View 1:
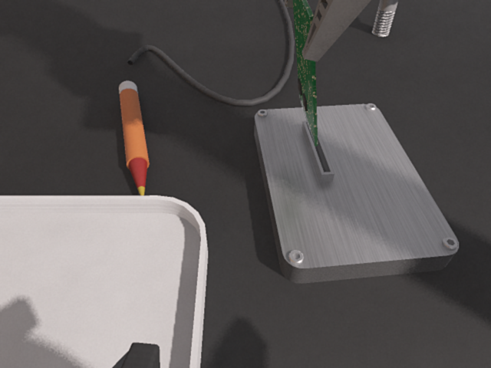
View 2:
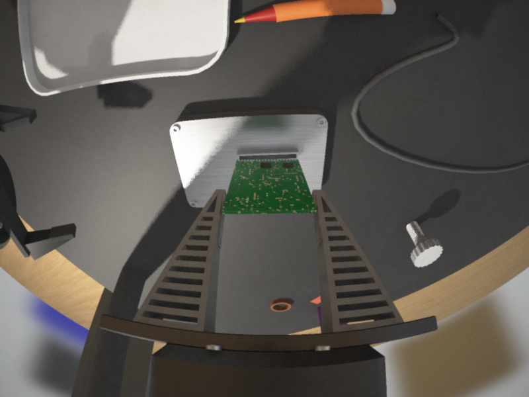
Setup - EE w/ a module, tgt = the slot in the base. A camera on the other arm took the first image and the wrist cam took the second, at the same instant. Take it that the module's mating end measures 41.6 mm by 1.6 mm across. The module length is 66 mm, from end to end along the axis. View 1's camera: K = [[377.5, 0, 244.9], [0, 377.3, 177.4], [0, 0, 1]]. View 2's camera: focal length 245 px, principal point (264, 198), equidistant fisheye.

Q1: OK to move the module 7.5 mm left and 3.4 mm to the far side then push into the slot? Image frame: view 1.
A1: No. That move goes the wrong way. Tilt the module's tail end 9 degrees right and 4 degrees to the far side, pivoting on its tip. Move the module 7.5 mm right and 3.4 mm to the far side. Then slide it straight in.
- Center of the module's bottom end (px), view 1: (308, 120)
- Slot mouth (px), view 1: (317, 145)
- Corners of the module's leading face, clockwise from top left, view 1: (299, 98), (302, 97), (317, 145), (314, 146)
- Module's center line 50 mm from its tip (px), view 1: (303, 32)
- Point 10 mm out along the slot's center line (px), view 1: (320, 131)
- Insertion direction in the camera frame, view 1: [-0.01, 0.70, 0.72]
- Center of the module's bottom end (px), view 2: (267, 160)
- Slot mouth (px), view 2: (268, 157)
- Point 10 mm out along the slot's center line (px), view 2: (268, 163)
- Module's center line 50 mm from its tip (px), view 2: (268, 194)
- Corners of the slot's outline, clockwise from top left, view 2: (239, 156), (296, 154), (296, 158), (239, 160)
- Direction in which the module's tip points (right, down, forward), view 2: [0.00, -0.48, 0.88]
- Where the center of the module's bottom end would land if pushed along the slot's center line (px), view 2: (266, 147)
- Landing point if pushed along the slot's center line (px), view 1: (303, 147)
